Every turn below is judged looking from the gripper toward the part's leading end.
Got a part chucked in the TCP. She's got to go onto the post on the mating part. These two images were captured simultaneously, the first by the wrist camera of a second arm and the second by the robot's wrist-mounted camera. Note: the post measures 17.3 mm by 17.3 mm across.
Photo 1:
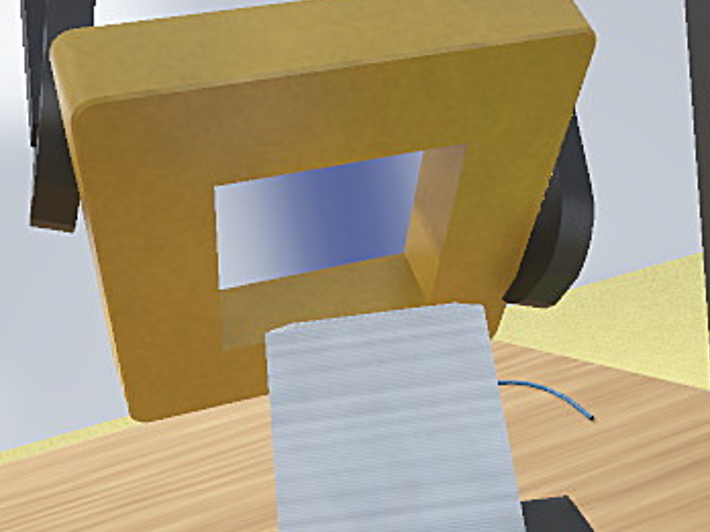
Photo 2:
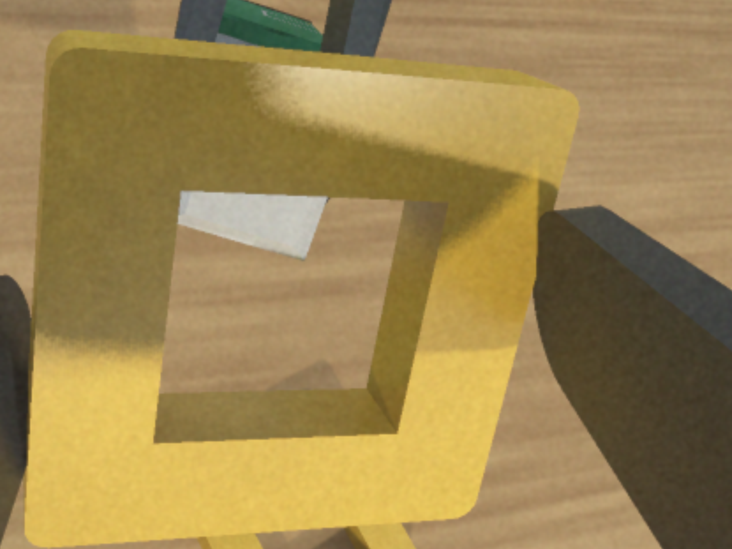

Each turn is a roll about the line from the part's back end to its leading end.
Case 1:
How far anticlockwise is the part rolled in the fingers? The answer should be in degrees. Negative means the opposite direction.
-15
